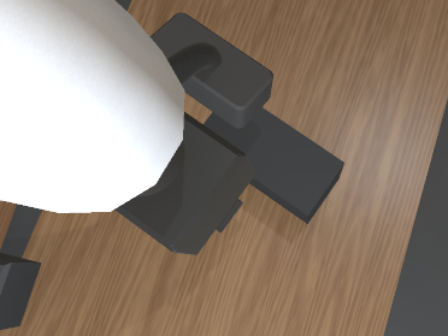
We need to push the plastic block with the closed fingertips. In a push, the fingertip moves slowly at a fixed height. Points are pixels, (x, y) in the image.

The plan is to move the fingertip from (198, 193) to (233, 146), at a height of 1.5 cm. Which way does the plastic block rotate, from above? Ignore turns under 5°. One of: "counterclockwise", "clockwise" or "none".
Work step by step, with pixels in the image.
In the image, it goes mostly up.
The center of mass is at (271, 159). Projected to the push's height, it's at (273, 164).
The push's line passes left of the center of mass.
Pushing up, left of the center of mass, turns it clockwise.
Answer: clockwise
